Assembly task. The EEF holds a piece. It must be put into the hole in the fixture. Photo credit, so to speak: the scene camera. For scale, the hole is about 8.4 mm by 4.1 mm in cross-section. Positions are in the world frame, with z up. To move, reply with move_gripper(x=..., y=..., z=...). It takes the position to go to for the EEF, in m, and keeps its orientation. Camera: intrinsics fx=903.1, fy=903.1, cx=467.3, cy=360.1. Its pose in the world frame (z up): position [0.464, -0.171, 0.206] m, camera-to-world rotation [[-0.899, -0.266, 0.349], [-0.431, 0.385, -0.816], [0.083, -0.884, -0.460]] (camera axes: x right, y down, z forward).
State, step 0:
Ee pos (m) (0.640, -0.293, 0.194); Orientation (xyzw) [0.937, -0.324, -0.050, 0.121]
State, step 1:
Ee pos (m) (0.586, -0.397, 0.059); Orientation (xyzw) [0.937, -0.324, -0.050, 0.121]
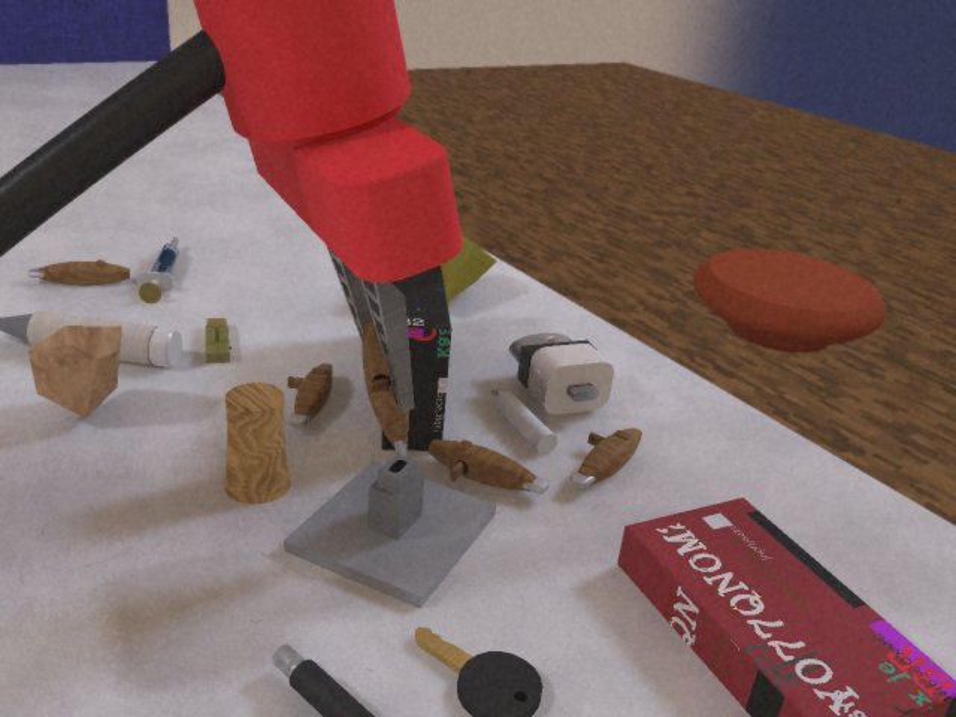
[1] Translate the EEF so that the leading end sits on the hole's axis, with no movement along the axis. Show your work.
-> Now at (0.586, -0.397, 0.059)
Move by (0.002, 0.000, 0.000)
x: 0.586 + 0.002 = 0.588
y: -0.397 + 0.000 = -0.397
z: 0.059 + 0.000 = 0.059
Final answer: move_gripper(x=0.588, y=-0.397, z=0.059)
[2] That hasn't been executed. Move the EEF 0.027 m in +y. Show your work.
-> Now at (0.586, -0.397, 0.059)
Move by (0.000, 0.027, 0.000)
x: 0.586 + 0.000 = 0.586
y: -0.397 + 0.027 = -0.370
z: 0.059 + 0.000 = 0.059
Final answer: move_gripper(x=0.586, y=-0.370, z=0.059)
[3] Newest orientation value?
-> [0.937, -0.324, -0.050, 0.121]
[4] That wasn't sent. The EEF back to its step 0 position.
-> move_gripper(x=0.640, y=-0.293, z=0.194)
